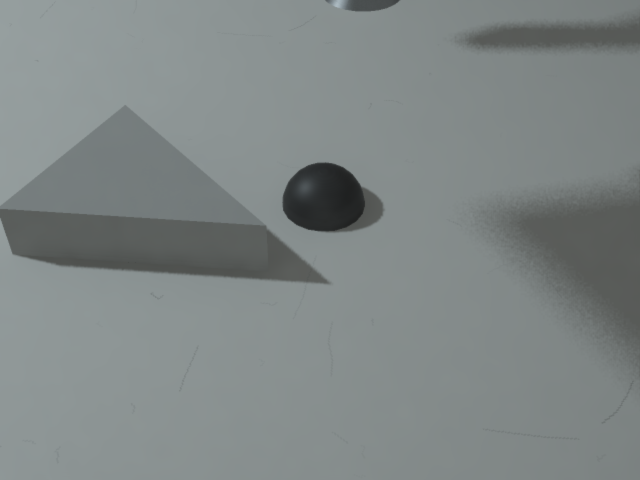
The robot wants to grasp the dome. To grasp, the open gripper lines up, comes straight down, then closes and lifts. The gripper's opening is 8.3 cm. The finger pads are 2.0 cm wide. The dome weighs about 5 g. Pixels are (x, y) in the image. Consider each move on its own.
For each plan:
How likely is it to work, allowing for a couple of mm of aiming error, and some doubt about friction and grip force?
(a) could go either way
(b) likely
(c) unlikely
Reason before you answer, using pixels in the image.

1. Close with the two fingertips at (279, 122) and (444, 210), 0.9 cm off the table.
Way in: clear.
The fingers overlap it by 0.5 cm from their tips.
They meet a corner or a slope.
That's too steep for friction to hold.
Answer: c

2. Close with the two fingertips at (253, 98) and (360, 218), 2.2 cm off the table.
Way in: clear.
Between the pads: nothing. They close 0.6 cm short of it.
Answer: c
